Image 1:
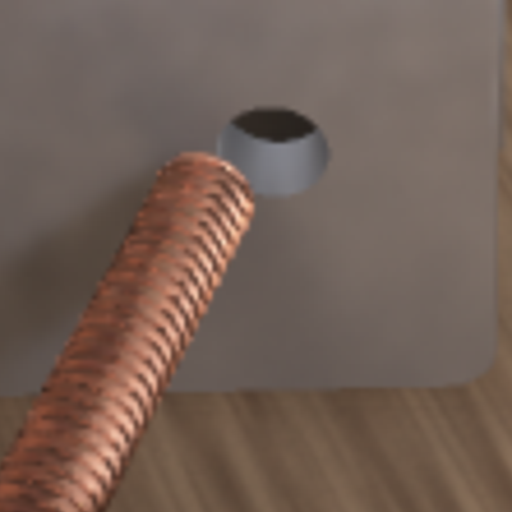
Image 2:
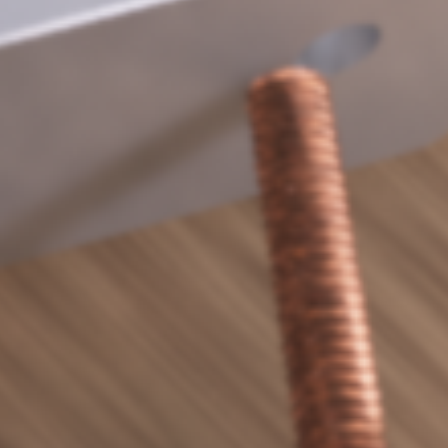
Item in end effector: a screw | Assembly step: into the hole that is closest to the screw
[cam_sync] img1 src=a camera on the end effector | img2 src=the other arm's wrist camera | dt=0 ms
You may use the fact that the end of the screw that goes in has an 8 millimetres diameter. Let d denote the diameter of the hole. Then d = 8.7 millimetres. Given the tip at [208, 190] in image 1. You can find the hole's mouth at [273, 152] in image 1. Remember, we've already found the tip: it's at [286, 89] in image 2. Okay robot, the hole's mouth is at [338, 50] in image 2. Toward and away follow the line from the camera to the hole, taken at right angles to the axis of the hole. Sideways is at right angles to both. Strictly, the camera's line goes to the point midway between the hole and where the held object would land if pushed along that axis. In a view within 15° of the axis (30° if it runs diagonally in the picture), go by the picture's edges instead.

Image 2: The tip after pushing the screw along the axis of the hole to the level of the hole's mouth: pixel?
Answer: [282, 79]
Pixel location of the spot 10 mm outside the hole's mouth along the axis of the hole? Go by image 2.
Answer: [381, 139]
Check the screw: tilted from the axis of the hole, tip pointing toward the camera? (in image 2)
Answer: no
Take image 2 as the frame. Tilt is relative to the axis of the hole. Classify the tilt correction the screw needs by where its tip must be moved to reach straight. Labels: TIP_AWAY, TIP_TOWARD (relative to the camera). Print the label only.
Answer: TIP_TOWARD
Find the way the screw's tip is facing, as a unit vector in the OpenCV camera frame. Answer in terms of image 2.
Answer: [-0.02, -0.82, 0.57]
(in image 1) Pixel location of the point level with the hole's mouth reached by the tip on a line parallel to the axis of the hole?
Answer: [209, 180]
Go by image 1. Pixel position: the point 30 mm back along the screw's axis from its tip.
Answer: [68, 459]
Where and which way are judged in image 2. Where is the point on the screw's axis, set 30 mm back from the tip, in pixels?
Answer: [331, 376]
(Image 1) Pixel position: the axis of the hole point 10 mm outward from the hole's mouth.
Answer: [267, 242]
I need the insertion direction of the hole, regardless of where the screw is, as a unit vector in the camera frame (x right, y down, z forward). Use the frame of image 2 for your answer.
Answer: [-0.29, -0.81, 0.51]
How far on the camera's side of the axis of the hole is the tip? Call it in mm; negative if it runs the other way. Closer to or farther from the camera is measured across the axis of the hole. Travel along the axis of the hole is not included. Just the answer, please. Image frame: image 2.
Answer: -0.6
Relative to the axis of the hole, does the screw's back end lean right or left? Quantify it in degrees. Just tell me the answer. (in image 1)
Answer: left, 16°
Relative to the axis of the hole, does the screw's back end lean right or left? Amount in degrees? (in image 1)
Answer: left, 16°
